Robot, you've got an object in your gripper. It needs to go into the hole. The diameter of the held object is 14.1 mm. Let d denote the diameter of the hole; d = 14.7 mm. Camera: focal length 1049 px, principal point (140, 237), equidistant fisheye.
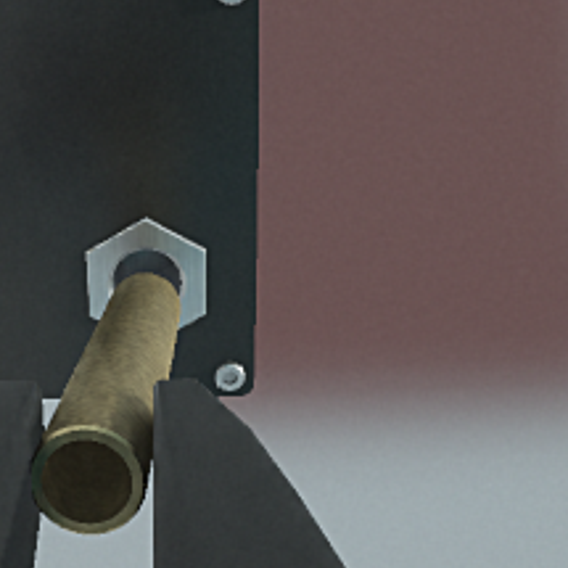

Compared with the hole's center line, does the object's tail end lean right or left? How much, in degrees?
Left, 4°
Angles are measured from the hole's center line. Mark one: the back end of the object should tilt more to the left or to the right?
right
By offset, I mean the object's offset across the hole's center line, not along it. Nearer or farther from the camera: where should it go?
farther
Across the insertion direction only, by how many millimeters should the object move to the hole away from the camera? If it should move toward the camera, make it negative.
+1.0 mm
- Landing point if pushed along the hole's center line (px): (145, 279)
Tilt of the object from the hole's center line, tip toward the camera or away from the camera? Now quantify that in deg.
Away, 9°
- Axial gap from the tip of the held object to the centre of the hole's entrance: 15.6 mm
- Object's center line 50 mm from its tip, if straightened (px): (143, 433)
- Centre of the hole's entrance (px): (146, 284)
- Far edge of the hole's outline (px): (146, 316)
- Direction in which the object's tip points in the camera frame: [0.08, -0.17, 0.98]
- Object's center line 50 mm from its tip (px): (119, 386)
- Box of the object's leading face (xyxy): [109, 273, 180, 342]
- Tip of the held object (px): (145, 308)
